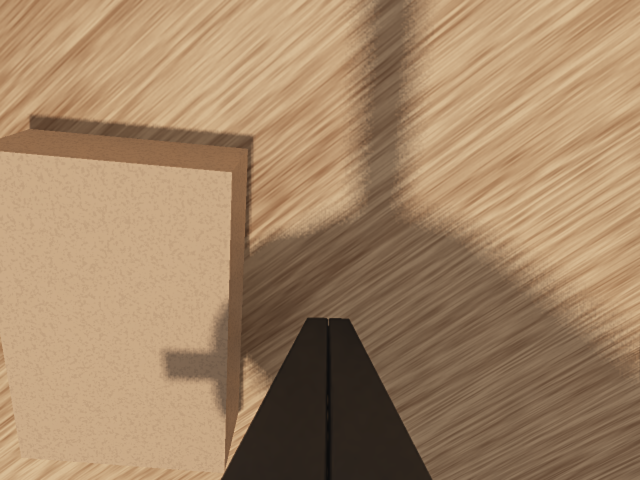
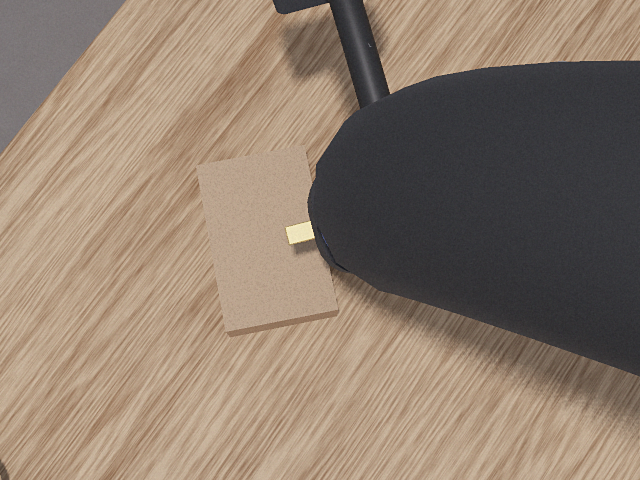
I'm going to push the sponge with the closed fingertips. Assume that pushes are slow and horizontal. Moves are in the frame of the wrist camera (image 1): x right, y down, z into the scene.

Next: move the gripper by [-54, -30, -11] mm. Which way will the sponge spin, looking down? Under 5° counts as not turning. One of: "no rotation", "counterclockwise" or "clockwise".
counterclockwise

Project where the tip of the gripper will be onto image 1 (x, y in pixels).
[130, 226]

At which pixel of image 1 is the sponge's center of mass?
[131, 308]

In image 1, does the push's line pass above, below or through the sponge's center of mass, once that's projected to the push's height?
Above it
